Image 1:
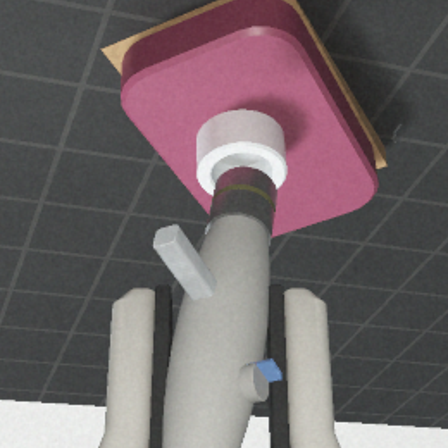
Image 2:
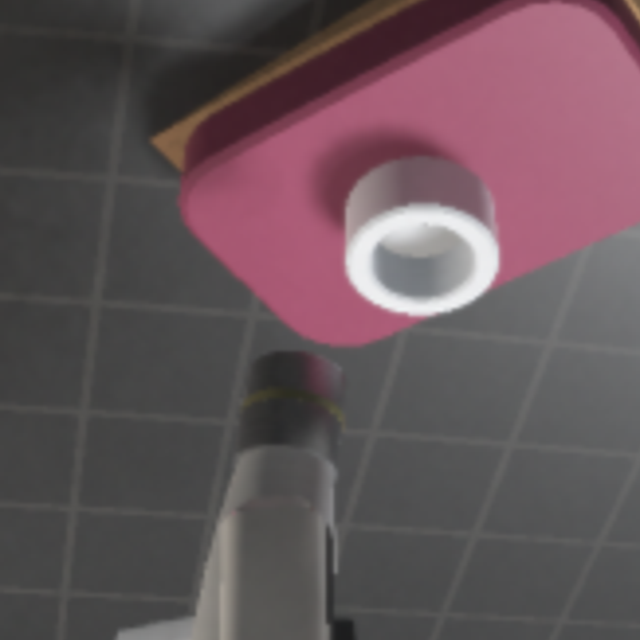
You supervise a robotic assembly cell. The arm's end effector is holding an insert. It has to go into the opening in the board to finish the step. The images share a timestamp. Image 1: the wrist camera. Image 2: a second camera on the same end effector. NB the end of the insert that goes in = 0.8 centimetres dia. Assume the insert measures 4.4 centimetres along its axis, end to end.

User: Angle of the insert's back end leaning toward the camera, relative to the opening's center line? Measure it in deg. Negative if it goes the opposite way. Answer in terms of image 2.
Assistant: -10.7
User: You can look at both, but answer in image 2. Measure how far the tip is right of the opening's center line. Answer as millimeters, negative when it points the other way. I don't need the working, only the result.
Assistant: -10
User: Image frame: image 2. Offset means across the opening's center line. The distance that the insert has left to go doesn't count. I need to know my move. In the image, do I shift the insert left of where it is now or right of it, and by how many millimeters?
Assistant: Right of it, 10 mm
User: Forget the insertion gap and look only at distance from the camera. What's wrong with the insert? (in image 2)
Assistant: Too far from the camera.
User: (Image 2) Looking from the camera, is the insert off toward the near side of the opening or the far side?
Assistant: Far side
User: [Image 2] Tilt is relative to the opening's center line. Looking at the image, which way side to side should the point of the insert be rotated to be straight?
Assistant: Left
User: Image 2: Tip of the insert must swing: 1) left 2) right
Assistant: 1
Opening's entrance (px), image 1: [242, 175]
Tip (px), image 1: [246, 189]
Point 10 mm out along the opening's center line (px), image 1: [245, 231]
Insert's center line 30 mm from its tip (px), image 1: [212, 378]
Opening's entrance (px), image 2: [422, 264]
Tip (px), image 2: [297, 376]
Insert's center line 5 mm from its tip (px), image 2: [290, 431]
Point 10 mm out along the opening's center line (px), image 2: [426, 351]
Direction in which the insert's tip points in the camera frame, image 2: [0.12, -0.91, 0.40]
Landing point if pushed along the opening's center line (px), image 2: [299, 277]
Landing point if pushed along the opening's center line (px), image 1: [242, 123]
